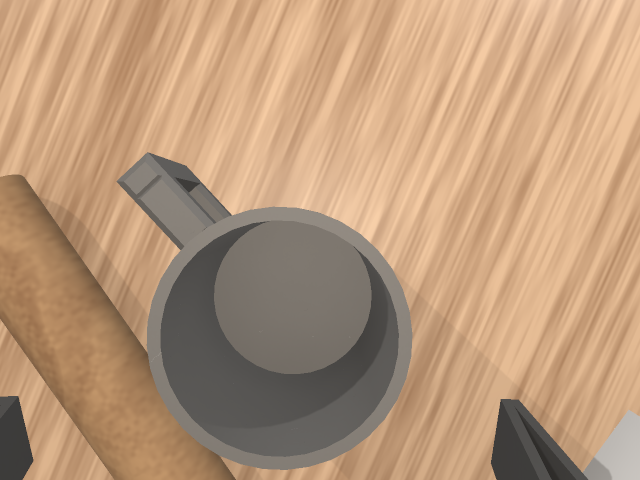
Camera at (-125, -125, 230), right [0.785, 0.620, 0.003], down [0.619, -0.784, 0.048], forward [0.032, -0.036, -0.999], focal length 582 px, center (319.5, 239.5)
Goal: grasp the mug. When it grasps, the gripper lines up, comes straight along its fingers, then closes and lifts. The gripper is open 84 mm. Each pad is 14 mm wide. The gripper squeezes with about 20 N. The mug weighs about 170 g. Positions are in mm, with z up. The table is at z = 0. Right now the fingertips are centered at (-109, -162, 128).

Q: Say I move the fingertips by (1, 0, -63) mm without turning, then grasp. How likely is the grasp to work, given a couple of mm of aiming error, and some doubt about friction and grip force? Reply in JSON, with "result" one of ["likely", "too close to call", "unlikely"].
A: {"result": "likely"}
